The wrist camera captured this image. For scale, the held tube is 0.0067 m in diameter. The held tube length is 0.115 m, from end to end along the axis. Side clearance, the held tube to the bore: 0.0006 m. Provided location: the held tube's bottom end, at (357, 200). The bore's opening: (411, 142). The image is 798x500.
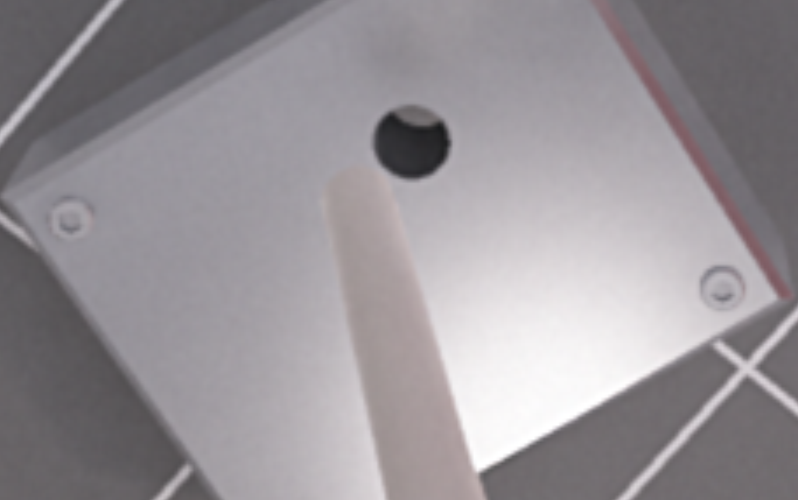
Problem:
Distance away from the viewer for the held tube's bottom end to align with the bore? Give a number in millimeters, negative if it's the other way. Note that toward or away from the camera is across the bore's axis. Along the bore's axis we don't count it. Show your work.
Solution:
Tip at (357, 200), bore at (411, 142)
Gap along the axis ≈ 24.0 mm
Pushed straight in, it lands at (376, 122)
Its miss has a component of 12.5 px toward the viewer
Scale that way ≈ 9.48 px/mm
Offset = 12.5 / 9.48 = 1.3 mm
=> +1.3

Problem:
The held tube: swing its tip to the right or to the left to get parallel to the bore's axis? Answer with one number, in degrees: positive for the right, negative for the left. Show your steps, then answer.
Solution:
Tip at (357, 200)
50 mm back along its center line: (414, 420)
If it were straight, that would be at (302, 423)
The difference has a component of 109.0 px to the right
At about 13.54 px/mm, that's 109.0 / 13.54 = 8.1 mm
Its back end leans asin(8.1 / 50) = 9° that way, so its tip points to the left
=> +9
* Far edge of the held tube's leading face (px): (350, 234)
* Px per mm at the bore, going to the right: 10.0
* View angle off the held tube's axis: 20°
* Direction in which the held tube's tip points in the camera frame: [-0.19, -0.25, 0.95]
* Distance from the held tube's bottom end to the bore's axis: 4.1 mm
